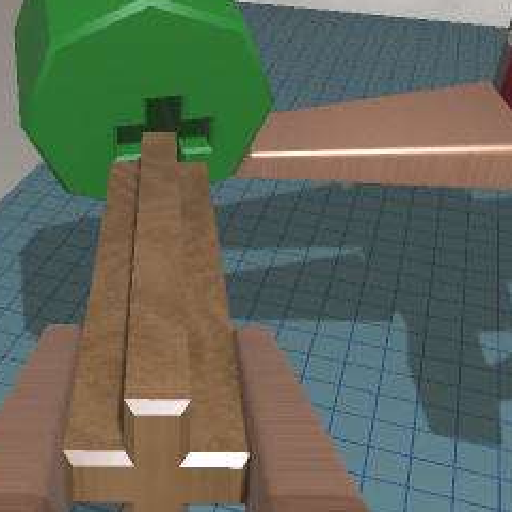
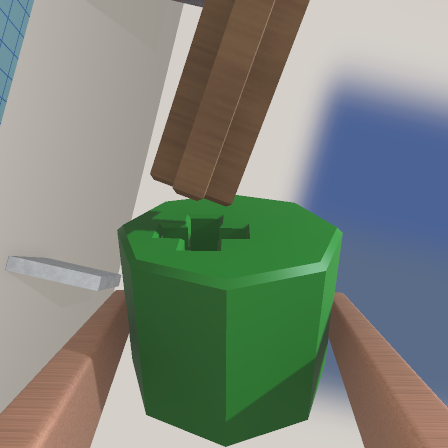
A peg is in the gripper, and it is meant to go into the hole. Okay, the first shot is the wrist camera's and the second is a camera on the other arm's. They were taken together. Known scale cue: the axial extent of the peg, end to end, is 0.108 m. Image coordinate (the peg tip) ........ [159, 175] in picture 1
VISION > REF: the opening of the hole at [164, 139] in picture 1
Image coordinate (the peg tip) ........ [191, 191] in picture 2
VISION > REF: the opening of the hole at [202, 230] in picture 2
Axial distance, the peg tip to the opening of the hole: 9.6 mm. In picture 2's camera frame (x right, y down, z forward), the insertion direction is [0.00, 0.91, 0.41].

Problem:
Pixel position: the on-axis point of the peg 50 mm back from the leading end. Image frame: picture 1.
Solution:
[158, 267]
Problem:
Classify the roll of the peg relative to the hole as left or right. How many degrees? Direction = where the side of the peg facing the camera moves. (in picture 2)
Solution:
left, 2 deg
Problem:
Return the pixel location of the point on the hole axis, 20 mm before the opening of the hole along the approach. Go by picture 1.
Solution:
[179, 192]
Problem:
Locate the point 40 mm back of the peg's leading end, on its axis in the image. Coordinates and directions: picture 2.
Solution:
[247, 32]
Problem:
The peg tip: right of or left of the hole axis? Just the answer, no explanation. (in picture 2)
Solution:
left
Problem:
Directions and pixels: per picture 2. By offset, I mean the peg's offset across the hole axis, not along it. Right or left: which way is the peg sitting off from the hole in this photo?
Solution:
left
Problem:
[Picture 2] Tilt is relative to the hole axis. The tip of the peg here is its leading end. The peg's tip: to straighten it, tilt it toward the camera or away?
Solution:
Away, by 7°.
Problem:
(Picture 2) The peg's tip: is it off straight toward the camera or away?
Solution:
Toward, by 7°.
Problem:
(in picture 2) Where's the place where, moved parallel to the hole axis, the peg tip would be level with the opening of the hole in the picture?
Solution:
[192, 226]
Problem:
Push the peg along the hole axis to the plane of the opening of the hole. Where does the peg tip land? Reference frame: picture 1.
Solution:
[152, 150]
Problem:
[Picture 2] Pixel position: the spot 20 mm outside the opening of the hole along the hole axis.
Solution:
[200, 154]
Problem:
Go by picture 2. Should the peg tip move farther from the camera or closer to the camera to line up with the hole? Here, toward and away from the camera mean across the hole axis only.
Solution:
closer
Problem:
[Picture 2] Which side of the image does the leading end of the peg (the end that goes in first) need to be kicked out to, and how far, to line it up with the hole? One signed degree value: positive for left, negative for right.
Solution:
-21°
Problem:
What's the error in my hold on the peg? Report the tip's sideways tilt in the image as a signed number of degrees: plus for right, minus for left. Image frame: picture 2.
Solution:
-21°
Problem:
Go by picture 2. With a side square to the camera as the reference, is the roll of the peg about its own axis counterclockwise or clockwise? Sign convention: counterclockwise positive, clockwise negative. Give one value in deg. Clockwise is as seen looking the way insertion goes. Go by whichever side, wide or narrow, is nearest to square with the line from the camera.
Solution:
-4
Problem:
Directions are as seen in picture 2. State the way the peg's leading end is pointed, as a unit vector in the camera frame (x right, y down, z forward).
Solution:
[-0.34, 0.90, 0.25]
